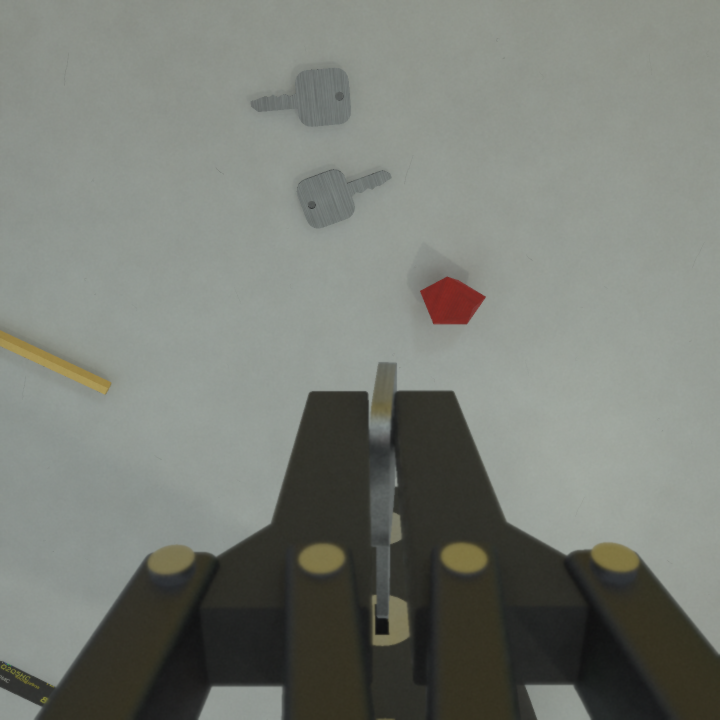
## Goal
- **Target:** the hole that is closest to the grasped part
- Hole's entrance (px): (381, 619)
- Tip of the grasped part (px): (383, 613)
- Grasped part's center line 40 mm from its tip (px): (384, 417)
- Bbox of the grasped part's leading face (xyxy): [377, 608, 389, 618]
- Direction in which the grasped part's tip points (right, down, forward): [0.01, 0.92, 0.39]
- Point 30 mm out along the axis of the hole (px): (382, 487)
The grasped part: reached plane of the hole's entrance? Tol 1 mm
No
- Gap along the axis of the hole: 7.0 mm
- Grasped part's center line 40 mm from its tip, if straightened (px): (384, 417)
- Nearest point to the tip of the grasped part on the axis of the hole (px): (381, 590)
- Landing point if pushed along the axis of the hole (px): (383, 643)
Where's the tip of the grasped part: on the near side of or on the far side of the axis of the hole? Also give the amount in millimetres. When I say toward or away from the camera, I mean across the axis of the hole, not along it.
Near side, 6.1 mm
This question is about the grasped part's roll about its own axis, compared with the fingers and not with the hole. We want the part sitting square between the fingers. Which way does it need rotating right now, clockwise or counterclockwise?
It needs rotating counterclockwise, by 5°.
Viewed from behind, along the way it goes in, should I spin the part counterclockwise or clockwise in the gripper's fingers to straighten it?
counterclockwise
